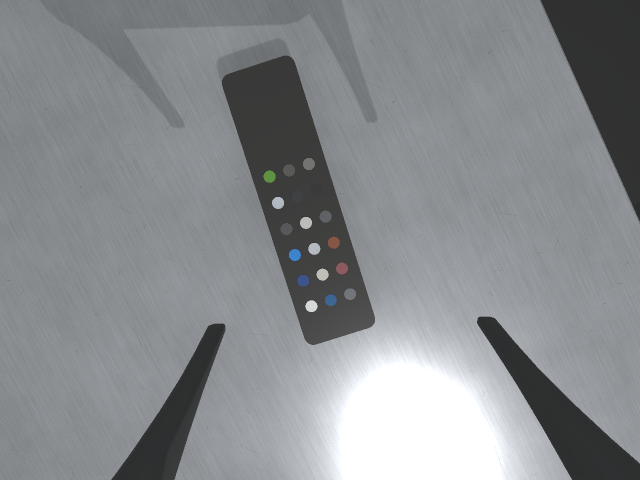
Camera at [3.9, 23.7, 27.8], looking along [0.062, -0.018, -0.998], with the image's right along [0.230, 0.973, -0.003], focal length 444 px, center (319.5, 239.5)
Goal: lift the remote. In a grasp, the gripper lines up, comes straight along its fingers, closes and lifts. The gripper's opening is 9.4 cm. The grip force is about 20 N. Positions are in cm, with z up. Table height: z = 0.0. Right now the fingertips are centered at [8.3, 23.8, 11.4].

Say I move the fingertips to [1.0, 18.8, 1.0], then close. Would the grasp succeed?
No.

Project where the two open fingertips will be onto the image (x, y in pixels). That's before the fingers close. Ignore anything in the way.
[152, 184] and [308, 180]

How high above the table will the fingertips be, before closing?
1.0 cm

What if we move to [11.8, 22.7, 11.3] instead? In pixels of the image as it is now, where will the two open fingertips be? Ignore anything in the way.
[219, 420] and [465, 414]

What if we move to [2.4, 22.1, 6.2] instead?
[183, 191] and [377, 185]
